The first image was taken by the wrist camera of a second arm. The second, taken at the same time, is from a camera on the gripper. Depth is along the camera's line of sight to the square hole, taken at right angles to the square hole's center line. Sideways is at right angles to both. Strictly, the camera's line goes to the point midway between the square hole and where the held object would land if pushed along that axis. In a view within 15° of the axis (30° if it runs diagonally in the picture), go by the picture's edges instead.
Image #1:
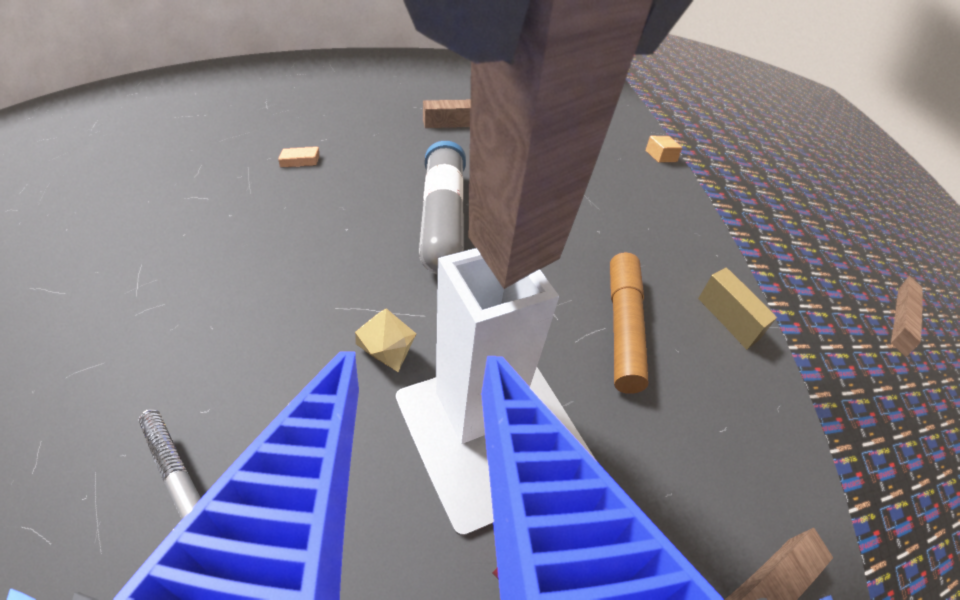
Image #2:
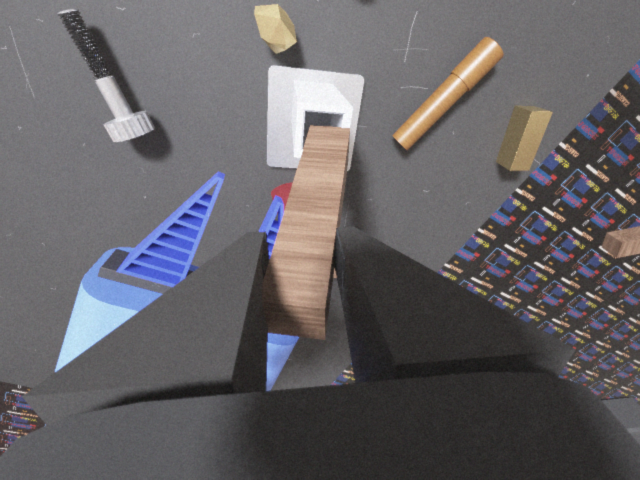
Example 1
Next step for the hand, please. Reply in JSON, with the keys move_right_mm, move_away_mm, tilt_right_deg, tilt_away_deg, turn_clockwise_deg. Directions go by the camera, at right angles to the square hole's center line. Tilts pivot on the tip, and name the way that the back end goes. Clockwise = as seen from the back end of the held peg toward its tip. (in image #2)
{"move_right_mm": -1.4, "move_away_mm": -3.0, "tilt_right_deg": 17, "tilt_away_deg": -10, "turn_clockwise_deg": 7}
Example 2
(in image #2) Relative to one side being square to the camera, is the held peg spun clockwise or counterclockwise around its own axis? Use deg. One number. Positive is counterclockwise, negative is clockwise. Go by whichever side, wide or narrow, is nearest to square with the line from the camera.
9.9
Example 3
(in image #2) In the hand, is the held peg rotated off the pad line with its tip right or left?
Right
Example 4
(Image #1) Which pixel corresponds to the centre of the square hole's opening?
(497, 276)
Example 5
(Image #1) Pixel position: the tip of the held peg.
(514, 247)
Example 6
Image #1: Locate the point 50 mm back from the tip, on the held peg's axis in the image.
(537, 121)
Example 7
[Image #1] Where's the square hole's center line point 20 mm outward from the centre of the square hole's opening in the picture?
(505, 225)
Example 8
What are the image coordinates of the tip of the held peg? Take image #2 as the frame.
(329, 144)
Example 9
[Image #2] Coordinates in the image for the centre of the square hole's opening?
(322, 133)
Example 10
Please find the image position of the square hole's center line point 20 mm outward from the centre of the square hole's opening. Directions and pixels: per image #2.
(326, 144)
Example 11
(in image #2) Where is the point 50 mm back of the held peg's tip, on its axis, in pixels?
(315, 214)
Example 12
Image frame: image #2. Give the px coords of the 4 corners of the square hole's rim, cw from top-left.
(305, 111), (343, 115), (338, 153), (302, 150)
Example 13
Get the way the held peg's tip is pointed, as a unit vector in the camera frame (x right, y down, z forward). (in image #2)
[0.13, -0.73, 0.67]
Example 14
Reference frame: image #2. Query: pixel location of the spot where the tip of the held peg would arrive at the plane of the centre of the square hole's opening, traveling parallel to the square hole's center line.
(327, 137)
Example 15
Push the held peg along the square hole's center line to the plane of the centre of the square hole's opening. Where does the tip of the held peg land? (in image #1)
(508, 278)
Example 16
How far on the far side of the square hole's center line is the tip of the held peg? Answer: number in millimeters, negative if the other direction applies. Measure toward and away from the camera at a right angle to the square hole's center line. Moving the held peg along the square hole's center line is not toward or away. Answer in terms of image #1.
-0.2
